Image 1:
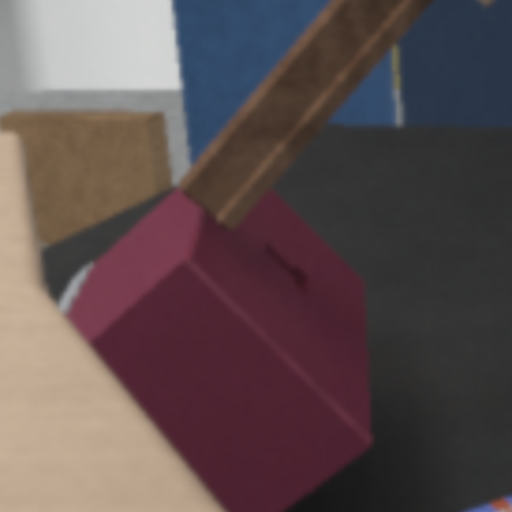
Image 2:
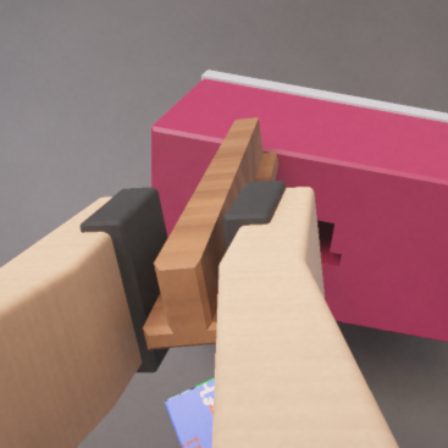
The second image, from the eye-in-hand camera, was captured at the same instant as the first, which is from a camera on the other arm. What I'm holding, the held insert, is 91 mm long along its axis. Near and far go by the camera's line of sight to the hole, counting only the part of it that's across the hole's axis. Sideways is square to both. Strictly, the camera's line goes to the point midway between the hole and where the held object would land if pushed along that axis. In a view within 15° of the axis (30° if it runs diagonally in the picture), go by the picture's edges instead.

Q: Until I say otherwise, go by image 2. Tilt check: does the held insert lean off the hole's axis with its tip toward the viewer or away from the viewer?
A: away

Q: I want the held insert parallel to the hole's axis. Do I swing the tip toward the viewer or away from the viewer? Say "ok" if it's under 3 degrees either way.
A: toward

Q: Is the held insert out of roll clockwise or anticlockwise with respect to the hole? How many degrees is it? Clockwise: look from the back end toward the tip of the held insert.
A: anticlockwise, 14 degrees

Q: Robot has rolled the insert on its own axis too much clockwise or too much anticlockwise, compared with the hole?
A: anticlockwise

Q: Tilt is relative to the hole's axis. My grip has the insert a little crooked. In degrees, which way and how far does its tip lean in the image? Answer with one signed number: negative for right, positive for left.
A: 4°

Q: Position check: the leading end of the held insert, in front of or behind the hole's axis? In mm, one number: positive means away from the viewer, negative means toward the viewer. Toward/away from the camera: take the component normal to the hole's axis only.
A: -23.0

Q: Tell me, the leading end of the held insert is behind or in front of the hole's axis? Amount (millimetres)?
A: in front, 23.0 mm
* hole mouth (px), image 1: (286, 266)
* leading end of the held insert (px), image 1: (201, 205)
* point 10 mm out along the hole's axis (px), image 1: (317, 240)
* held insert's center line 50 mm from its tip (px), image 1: (350, 31)
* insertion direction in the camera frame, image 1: [-0.64, 0.64, 0.42]
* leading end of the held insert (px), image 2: (250, 142)
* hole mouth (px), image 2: (319, 241)
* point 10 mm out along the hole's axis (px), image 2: (315, 258)
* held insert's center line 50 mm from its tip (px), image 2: (225, 205)
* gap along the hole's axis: 2.2 mm
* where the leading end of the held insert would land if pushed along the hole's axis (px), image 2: (252, 139)
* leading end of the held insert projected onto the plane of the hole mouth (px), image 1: (195, 211)
